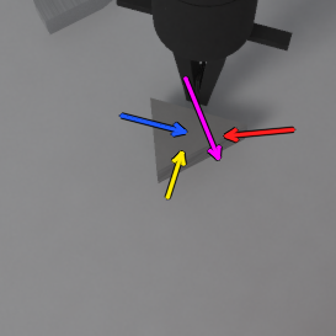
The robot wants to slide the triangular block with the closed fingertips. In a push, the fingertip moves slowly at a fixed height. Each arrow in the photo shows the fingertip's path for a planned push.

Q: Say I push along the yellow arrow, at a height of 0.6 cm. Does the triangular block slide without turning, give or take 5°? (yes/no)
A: no
